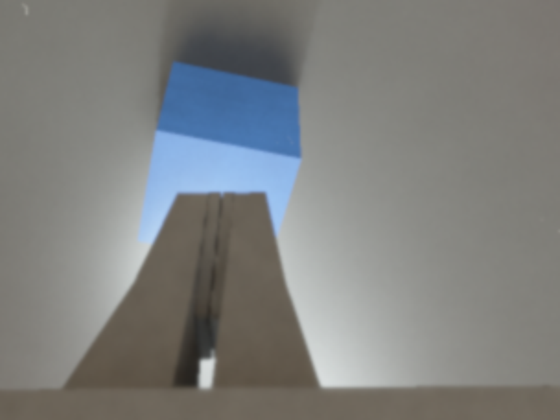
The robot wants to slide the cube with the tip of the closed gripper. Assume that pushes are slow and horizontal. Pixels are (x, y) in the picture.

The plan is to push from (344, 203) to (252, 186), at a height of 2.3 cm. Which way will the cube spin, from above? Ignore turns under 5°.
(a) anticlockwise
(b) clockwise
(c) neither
b
